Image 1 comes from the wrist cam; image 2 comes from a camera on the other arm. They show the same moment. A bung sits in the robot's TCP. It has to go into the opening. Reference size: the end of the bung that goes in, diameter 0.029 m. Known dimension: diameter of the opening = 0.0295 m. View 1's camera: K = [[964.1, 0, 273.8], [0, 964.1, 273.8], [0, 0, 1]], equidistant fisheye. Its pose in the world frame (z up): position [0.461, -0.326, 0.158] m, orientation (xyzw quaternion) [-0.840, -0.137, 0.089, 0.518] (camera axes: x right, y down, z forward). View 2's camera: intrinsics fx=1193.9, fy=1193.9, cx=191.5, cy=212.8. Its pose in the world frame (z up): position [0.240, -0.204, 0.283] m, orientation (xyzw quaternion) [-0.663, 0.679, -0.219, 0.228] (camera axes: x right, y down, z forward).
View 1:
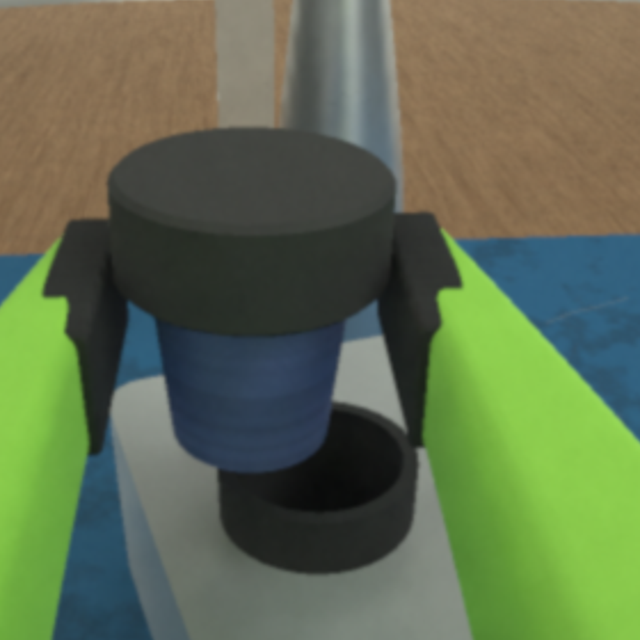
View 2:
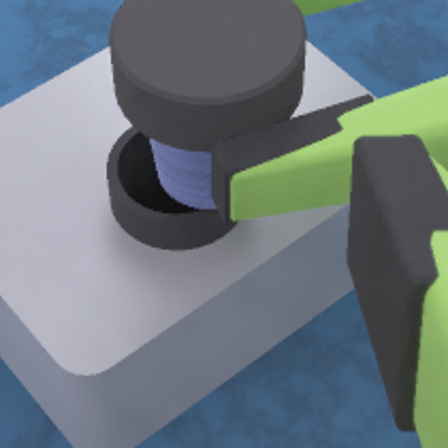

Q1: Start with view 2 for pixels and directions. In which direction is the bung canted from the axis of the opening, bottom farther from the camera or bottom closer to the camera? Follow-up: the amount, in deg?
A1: 1.5 deg closer
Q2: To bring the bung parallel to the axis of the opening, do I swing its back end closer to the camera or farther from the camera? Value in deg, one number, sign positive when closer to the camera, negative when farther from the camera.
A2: +1.5
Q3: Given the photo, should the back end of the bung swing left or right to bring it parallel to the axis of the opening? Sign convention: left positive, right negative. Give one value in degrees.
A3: -0.4
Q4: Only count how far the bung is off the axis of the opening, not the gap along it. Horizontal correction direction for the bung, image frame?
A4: left
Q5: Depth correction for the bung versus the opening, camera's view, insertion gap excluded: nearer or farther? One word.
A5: farther
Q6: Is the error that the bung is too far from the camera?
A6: No
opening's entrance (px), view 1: (317, 456)
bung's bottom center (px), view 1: (249, 424)
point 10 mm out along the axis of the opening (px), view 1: (318, 408)
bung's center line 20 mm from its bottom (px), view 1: (250, 316)
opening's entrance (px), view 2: (177, 165)
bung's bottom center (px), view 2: (210, 167)
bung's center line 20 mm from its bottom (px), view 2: (209, 108)
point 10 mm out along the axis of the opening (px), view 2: (175, 139)
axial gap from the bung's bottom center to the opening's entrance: 10 mm
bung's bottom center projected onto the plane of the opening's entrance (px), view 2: (211, 194)
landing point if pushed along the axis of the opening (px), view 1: (251, 474)
